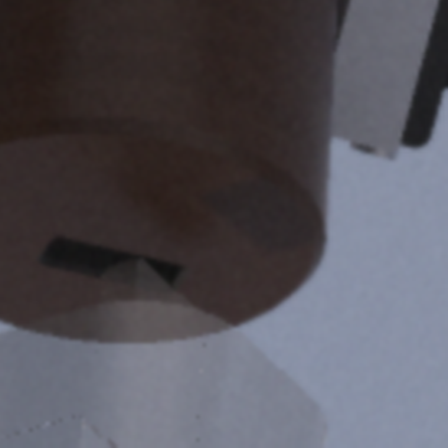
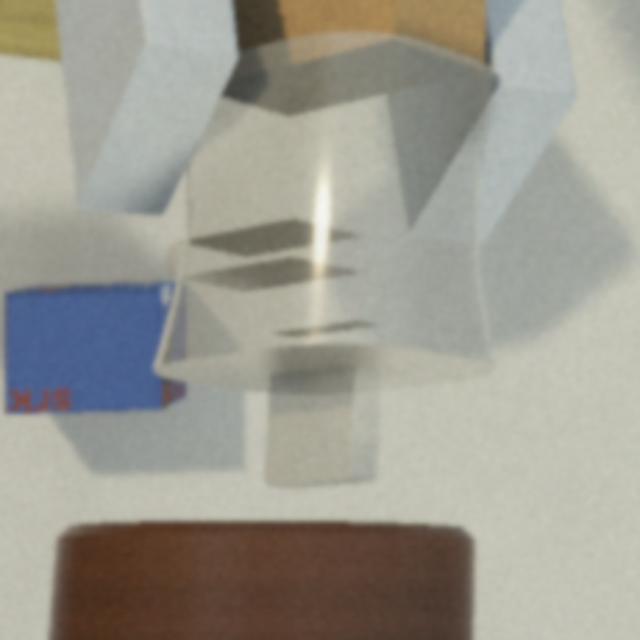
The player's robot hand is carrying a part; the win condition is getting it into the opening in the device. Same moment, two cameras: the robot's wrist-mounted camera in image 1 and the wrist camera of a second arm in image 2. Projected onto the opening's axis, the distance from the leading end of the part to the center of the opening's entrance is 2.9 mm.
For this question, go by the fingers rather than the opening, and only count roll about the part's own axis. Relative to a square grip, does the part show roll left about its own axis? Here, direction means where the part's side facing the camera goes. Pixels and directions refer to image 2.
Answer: No
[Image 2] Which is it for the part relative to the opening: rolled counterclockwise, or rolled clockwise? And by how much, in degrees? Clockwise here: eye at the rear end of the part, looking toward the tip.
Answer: Clockwise, 38.0°
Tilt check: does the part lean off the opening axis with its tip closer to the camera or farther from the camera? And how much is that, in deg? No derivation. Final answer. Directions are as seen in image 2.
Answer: Closer, 2.4°
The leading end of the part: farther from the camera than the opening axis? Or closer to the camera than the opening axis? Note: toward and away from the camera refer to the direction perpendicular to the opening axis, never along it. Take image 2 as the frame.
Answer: Farther
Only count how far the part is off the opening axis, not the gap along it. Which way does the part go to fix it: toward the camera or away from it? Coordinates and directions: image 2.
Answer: Toward the camera, 2.8 mm.
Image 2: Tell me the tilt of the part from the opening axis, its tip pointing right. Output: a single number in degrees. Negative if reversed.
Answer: -0.3
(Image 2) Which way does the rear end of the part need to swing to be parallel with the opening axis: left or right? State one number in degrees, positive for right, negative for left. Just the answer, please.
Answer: -0.3
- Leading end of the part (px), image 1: [155, 292]
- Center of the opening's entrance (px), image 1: [114, 265]
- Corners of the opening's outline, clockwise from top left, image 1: [57, 239], [187, 269], [170, 291], [41, 261]
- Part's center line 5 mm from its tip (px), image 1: [149, 362]
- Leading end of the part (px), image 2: [319, 484]
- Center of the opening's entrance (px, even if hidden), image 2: [282, 526]
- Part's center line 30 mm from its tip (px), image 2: [338, 76]
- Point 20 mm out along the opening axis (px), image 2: [295, 235]
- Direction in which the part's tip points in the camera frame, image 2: [0.00, 0.92, -0.39]
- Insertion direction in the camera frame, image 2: [0.00, 0.94, -0.35]
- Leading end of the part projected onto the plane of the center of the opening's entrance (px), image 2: [317, 527]
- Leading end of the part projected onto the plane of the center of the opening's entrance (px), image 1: [160, 251]
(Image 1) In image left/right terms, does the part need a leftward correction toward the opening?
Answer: Yes
